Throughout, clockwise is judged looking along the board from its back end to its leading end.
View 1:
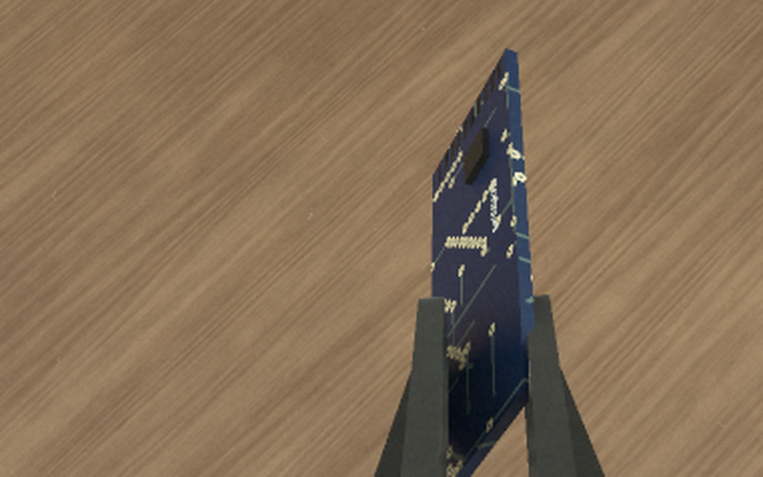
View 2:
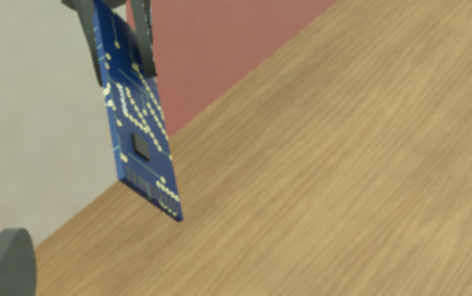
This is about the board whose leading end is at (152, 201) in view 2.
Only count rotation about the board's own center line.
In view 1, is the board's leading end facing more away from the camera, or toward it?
away
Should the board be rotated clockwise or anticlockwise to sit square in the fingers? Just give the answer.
anticlockwise
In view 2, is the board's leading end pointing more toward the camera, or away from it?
toward
